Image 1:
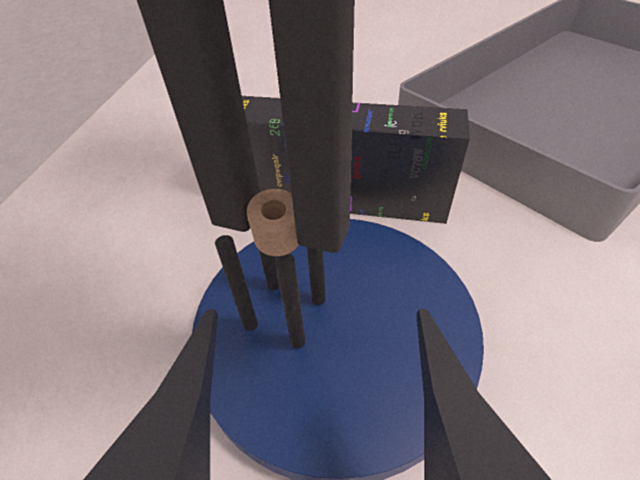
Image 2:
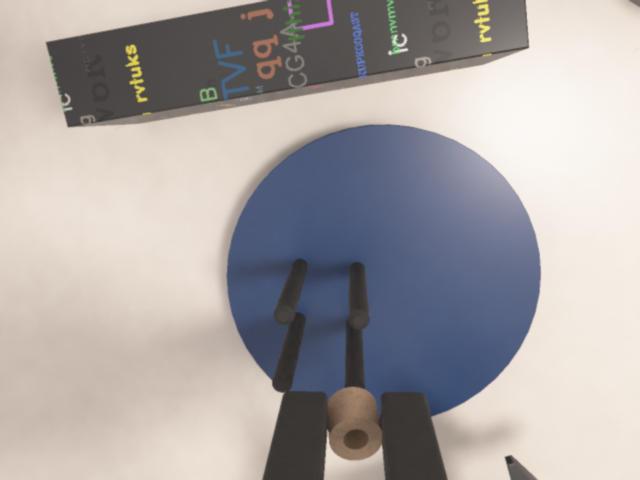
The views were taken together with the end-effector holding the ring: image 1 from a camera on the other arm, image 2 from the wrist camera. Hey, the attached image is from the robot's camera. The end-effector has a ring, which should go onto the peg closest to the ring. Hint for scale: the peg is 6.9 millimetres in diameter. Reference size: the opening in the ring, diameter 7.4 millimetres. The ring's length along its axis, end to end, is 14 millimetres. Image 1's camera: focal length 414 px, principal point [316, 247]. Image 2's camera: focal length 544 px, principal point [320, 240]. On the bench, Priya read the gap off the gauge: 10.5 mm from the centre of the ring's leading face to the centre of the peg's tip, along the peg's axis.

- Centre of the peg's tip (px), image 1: [284, 257]
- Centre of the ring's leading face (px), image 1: [277, 235]
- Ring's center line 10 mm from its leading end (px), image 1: [274, 217]
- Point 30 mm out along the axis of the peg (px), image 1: [273, 190]
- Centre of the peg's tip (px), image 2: [354, 390]
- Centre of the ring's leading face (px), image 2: [351, 407]
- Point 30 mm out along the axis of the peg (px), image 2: [355, 444]
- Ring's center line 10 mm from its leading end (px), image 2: [354, 429]
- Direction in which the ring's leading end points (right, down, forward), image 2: [-0.04, -0.37, 0.93]
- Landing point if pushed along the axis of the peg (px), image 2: [351, 390]
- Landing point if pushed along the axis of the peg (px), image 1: [281, 256]
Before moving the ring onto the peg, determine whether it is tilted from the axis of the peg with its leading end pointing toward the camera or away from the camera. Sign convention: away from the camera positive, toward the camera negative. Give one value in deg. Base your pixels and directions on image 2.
-8.9
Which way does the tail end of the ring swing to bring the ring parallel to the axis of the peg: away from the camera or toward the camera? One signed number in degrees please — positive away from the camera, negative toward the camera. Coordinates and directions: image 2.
-8.9
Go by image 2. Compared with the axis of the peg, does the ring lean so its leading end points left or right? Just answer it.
Left
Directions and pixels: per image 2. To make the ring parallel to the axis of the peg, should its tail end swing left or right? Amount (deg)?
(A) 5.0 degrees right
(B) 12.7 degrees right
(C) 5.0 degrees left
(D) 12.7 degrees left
C
